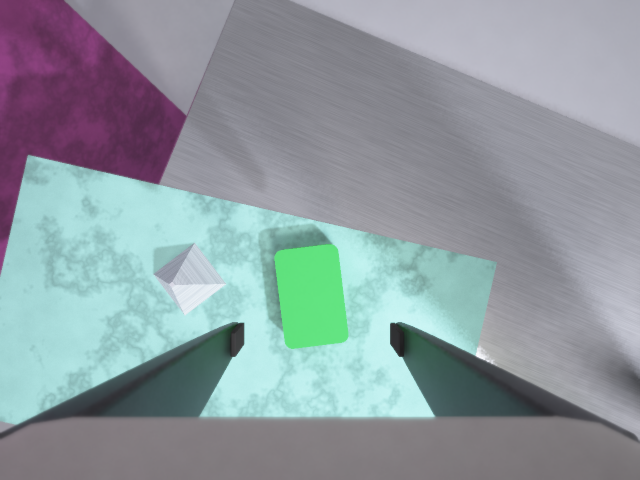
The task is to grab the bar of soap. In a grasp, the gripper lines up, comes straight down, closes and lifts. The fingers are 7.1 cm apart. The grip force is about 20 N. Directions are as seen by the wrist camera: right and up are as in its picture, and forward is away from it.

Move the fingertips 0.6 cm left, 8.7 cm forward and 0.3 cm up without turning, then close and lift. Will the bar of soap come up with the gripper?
No

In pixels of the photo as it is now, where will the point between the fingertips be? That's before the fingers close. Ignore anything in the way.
(309, 296)

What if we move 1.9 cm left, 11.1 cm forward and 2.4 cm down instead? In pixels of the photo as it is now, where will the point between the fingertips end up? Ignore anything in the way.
(295, 323)

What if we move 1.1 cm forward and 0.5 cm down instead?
(317, 336)

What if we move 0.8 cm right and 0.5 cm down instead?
(333, 343)

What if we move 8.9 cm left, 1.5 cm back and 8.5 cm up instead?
(116, 150)
